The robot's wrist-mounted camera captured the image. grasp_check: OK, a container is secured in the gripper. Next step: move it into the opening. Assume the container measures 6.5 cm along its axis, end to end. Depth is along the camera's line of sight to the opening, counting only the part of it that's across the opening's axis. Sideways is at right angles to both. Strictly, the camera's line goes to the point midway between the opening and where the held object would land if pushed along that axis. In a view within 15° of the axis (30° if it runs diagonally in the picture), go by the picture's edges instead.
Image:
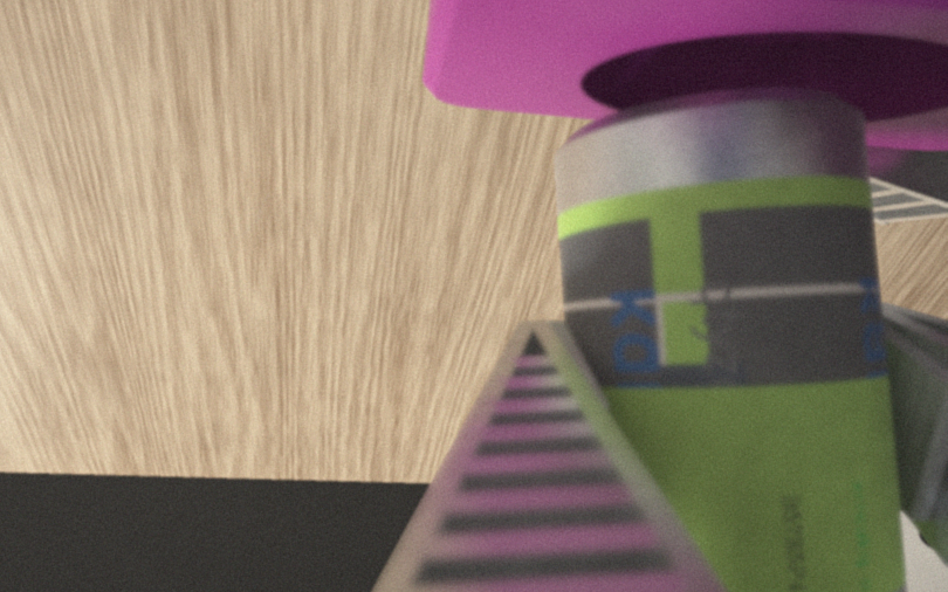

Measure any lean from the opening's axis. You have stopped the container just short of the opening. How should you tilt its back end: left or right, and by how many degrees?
Left, 9.6°

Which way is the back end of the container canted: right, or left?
It's canted right.

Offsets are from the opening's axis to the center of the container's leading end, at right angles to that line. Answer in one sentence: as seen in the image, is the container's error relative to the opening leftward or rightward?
Its error is leftward.

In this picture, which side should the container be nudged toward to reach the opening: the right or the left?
It should be nudged toward the right.

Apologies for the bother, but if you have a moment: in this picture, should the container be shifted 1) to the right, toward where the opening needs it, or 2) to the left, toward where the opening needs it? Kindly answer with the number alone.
1

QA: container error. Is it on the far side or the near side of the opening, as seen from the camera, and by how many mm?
Far side, 4 mm

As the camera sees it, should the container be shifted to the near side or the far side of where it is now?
the near side

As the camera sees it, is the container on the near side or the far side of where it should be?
the far side
